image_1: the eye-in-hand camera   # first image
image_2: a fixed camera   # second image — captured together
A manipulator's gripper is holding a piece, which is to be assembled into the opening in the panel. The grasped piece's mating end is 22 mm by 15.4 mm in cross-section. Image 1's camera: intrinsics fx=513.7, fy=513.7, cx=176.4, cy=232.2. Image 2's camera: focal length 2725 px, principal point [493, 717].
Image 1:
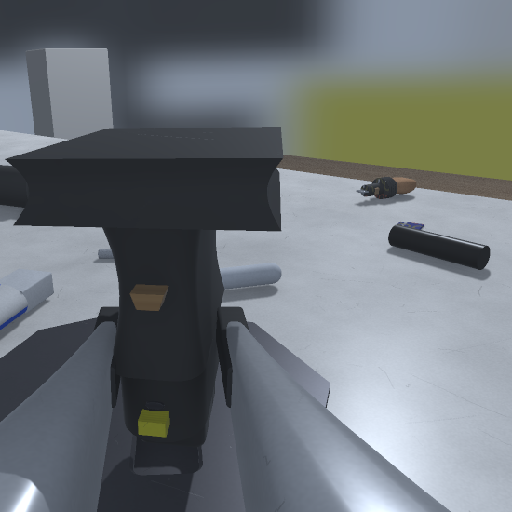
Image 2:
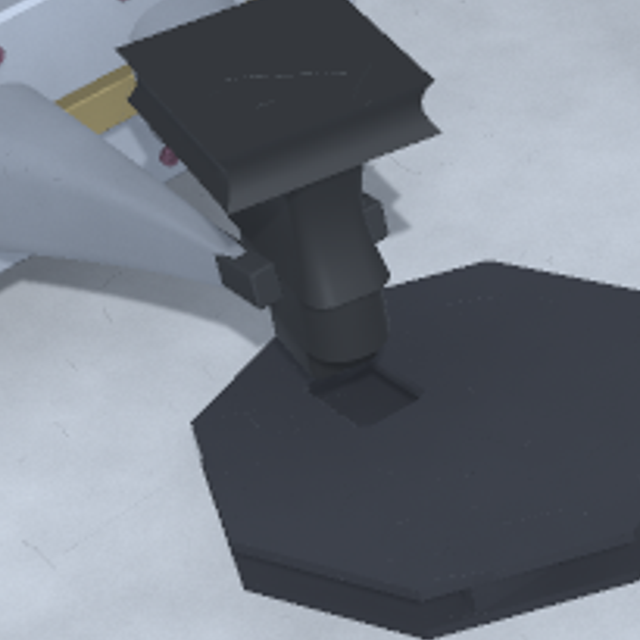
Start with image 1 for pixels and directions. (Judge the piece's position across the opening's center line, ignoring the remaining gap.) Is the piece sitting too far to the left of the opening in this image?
No
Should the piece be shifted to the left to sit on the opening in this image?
Yes
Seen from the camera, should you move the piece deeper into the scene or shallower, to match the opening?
Deeper
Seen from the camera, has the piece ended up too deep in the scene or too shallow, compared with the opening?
Too shallow
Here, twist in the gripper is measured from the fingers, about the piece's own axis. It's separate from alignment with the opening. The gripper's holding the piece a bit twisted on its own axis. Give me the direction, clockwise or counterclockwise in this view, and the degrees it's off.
Clockwise, 11.1°
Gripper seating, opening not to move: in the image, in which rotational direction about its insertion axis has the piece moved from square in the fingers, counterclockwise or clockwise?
Clockwise
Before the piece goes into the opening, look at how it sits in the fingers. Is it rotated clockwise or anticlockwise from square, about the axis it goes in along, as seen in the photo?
It's rotated clockwise from square.
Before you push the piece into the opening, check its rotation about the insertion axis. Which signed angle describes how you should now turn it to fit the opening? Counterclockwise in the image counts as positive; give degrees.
+11.1°
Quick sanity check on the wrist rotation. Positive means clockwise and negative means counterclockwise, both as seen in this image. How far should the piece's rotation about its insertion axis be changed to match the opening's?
-11.1°
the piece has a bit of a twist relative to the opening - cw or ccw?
cw
